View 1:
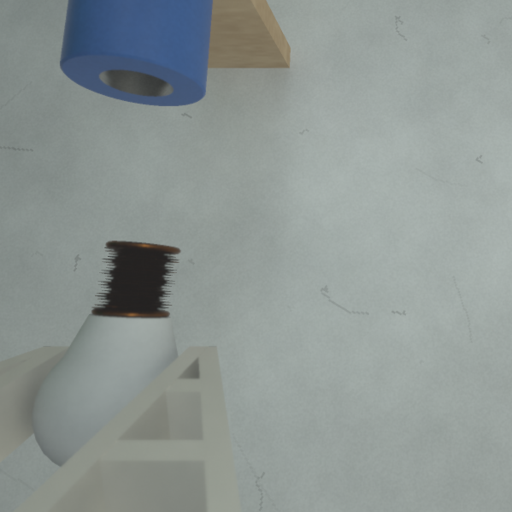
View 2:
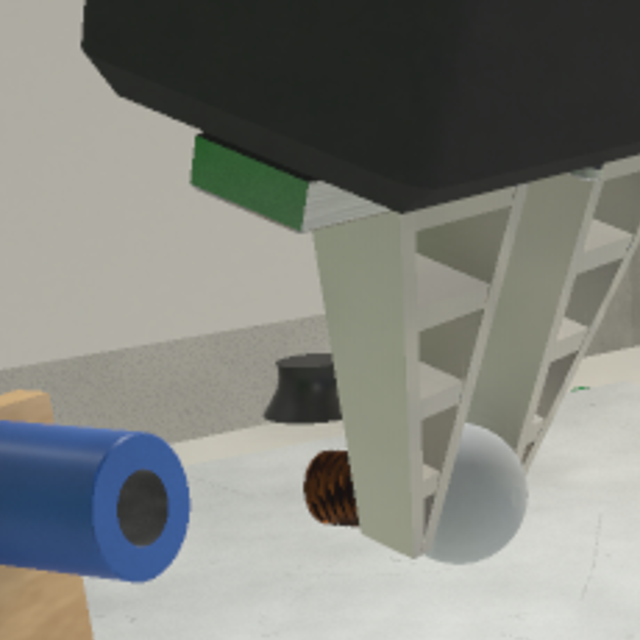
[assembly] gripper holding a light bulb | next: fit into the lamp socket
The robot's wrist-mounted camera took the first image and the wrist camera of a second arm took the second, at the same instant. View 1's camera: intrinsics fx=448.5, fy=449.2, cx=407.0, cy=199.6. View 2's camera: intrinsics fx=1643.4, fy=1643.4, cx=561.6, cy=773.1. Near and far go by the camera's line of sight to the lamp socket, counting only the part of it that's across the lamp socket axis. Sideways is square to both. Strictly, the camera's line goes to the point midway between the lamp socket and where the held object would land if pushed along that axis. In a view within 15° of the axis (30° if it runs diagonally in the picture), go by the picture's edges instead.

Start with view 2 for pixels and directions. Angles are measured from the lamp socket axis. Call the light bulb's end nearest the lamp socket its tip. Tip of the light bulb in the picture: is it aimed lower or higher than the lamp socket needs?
lower
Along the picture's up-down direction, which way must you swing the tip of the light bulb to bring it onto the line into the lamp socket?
Upward
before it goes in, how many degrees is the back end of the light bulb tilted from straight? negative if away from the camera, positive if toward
+4°
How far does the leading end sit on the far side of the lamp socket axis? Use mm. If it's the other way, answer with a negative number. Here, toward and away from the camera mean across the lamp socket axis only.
5
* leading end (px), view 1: [145, 245]
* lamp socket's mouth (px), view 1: [137, 84]
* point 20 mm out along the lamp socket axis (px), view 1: [127, 184]
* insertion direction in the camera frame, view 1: [0.00, -0.99, 0.16]
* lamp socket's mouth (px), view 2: [143, 508]
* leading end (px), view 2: [325, 487]
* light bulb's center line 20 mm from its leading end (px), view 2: [429, 492]
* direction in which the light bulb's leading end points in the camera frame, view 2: [-0.86, -0.13, 0.50]
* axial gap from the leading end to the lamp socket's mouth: 32 mm
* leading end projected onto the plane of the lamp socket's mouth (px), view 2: [166, 472]
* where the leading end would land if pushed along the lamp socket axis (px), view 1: [161, 74]
